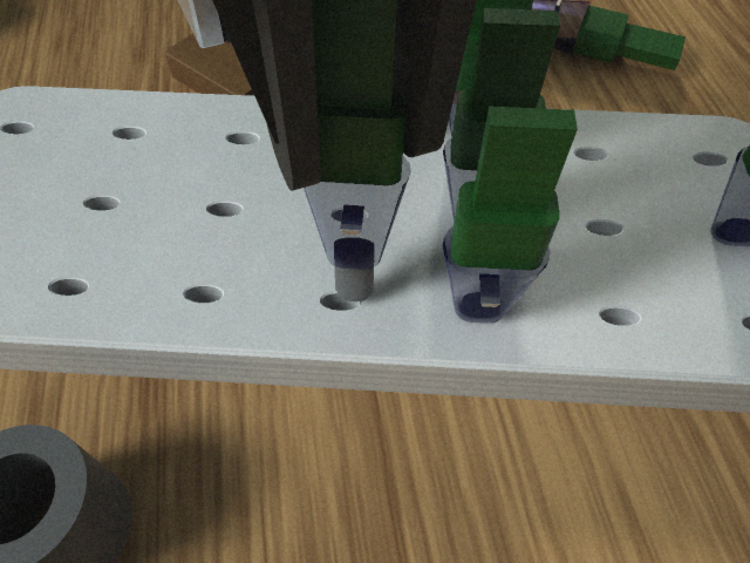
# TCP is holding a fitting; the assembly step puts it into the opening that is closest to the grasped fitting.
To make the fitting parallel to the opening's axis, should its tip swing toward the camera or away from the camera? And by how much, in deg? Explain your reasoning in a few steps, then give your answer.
Tip at [354, 296]
50 mm back along its center line: [354, 55]
If it were straight, that would be at [344, 92]
The difference has a component of 41.5 px away from the camera
At about 4.9 px/mm, that's 41.5 / 4.9 = 8.5 mm
Its top leans asin(8.5 / 50) = 10° that way, so its tip points toward the camera
Final answer: away, 10°
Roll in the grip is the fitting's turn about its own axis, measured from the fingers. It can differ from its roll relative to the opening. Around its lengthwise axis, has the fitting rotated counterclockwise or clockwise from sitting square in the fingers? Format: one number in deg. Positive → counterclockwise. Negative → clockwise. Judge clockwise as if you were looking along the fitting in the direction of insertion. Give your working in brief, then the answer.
Across its tip, its midline runs from [340, 295] to [367, 297]
Square in the fingers, that would run from [341, 300] to [366, 293]
So it's rolled about 25° clockwise
Final answer: -25
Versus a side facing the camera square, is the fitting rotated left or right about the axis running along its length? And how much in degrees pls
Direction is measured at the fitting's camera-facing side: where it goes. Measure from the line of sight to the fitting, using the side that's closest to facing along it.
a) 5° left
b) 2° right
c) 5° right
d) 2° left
a
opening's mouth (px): [340, 300]
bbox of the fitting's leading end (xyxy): [340, 291, 367, 301]
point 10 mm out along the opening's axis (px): [338, 272]
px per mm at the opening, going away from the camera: 4.3
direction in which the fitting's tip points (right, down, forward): [-0.02, 0.68, 0.73]
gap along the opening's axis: 1.5 mm
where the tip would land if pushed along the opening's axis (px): [354, 300]
